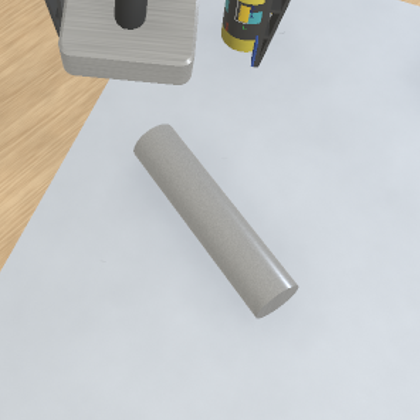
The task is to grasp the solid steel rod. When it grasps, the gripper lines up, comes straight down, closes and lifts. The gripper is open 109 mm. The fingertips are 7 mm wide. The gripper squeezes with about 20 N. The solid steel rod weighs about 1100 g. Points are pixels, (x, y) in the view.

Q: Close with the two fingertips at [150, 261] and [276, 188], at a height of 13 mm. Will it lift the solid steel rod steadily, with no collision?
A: Yes.
